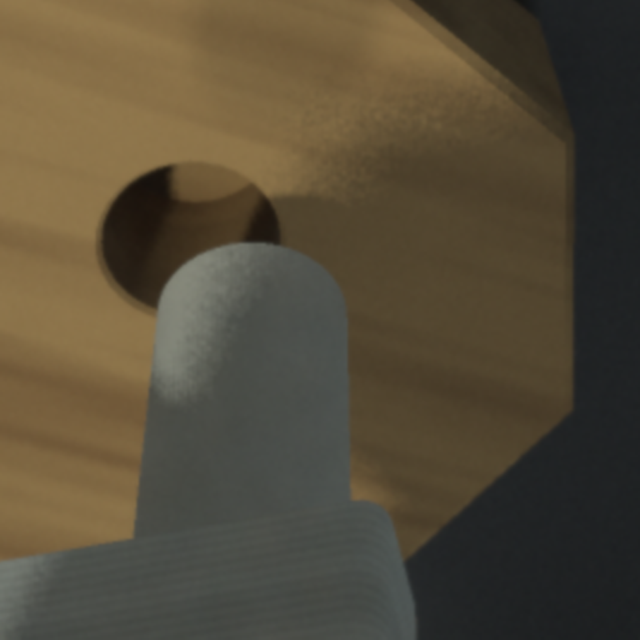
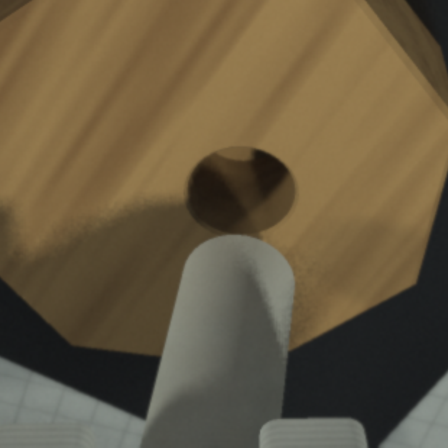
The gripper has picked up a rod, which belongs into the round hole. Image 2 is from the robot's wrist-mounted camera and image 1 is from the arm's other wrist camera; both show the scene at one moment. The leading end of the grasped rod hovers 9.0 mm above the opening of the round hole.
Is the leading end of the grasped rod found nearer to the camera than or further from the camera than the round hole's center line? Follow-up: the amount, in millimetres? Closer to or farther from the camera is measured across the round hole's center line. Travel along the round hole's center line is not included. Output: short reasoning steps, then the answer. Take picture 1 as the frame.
Picture 1: tip at (252, 317), round hole at (191, 243)
Picture 2: tip at (238, 281), round hole at (241, 193)
Let g be the gap along the axis, d the offset away from picture 1's camera, and s the offset to the right in picture 1
s ≈ 4.1 mm
In picture 1 it looks 4.4 mm out along the axis: 0.58 g + 0.82 d - 0.02 s = 4.4
In picture 2 it looks 8.9 mm out along the axis: 0.63 g - 0.15 d + 0.76 s = 8.9
Solving: g = 9.0 mm, d = -0.9 mm
Final answer: Nearer, 0.9 mm
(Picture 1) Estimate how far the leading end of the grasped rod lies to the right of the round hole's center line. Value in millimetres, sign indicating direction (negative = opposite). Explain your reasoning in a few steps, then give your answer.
Tip at (252, 317), round hole at (191, 243)
Gap along the axis ≈ 9.0 mm
Pushed straight in, it lands at (251, 231)
Its miss has a component of 60.4 px to the right
Scale that way ≈ 14.91 px/mm
Offset = 60.4 / 14.91 = 4.1 mm
Final answer: +4.1
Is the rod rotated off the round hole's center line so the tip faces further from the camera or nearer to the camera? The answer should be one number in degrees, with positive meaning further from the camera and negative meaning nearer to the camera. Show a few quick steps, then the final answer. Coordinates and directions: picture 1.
If it were straight, the rod would be seen about 37° from end-on
It's seen about 43° from end-on
Its rear end leans 43 - 37 = 6° further from the camera, so its tip points nearer to the camera
Final answer: -6
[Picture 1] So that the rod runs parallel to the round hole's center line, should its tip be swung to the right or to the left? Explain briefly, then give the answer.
Tip at (252, 317)
10 mm back along its center line: (246, 442)
If it were straight, that would be at (253, 428)
The difference has a component of 5.9 px to the left
At about 17.41 px/mm, that's 5.9 / 17.41 = 0.3 mm
Its rear end leans asin(0.3 / 10) = 2° that way, so its tip points to the right
Final answer: Left
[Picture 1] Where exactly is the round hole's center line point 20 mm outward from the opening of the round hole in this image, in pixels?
(181, 454)
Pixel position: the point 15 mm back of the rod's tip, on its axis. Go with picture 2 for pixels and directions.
(219, 392)
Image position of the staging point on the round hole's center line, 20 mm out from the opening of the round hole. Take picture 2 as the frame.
(236, 333)
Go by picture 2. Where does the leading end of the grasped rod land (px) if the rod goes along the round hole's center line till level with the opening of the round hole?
(240, 223)
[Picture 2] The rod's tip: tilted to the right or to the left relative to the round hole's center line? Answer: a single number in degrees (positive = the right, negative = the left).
+5
